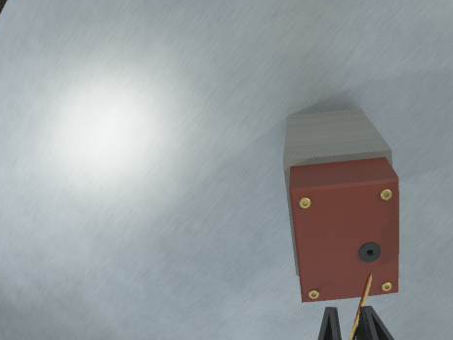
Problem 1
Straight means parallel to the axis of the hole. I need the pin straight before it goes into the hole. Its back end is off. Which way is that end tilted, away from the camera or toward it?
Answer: Away from the camera.
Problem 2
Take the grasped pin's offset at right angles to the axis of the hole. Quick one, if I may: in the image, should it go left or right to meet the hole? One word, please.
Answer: right
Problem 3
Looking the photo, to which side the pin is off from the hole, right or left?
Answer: Left
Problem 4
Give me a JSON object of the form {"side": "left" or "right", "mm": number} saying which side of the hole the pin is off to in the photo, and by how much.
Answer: {"side": "left", "mm": 1.7}
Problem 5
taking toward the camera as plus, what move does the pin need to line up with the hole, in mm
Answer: +2.1 mm
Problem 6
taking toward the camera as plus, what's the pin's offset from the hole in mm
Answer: -2.1 mm
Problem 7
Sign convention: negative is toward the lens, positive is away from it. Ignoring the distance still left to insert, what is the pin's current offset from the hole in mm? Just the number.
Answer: 2.1
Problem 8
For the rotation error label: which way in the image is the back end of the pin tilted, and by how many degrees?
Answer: Left, 20°
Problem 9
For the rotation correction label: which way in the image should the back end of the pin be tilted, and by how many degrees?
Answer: Right, 20°
